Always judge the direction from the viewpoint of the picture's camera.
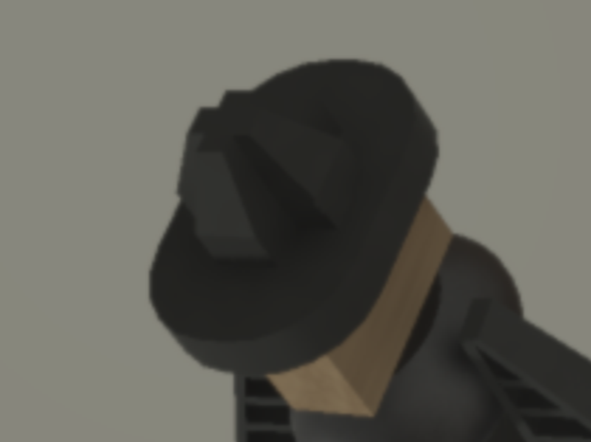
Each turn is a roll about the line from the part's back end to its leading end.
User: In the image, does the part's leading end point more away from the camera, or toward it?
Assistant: Toward
